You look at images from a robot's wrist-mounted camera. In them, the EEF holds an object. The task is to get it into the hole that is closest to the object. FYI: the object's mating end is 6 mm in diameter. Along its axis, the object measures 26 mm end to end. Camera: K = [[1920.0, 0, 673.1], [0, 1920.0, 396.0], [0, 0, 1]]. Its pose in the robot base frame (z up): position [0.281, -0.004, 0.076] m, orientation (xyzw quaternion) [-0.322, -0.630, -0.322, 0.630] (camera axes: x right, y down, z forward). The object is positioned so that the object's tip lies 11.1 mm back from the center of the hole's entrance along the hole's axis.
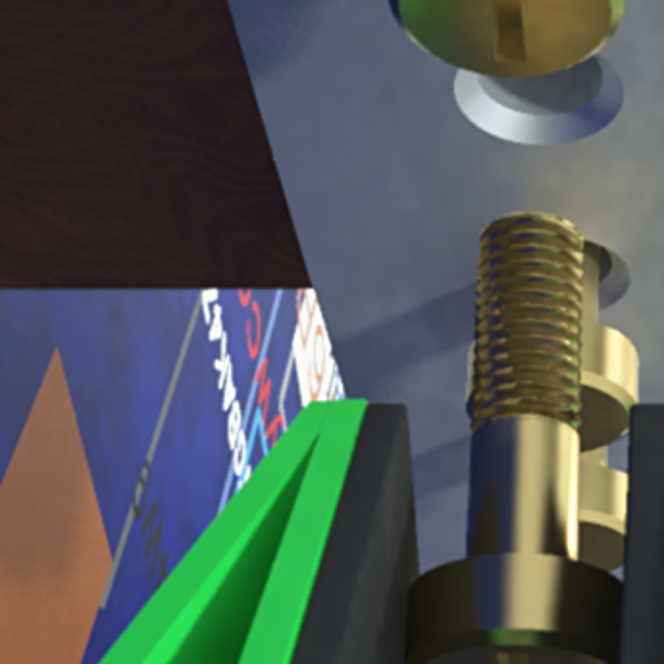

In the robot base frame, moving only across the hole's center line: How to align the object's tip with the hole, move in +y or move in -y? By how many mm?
0.8 mm +y

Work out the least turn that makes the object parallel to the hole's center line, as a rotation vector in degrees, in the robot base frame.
[0, 1, -1]

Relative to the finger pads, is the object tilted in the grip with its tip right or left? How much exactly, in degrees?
1° left

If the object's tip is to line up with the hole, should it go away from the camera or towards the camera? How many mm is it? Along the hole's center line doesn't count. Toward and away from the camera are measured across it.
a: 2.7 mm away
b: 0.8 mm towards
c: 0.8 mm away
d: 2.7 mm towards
c

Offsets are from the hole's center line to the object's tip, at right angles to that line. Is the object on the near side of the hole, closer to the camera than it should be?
Yes

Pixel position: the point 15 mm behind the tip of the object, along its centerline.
(523, 475)

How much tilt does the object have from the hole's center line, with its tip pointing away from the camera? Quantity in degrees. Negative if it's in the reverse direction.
-1

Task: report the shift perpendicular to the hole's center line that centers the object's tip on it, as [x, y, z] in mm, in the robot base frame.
[-0.1, 0.8, 0.0]

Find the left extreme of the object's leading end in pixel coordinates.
(479, 236)

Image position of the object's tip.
(531, 238)

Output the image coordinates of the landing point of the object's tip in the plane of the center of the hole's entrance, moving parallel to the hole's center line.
(537, 84)

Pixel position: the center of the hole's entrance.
(539, 92)

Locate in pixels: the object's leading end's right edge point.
(582, 240)

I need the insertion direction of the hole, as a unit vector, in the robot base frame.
[-0.99, -0.10, 0.00]
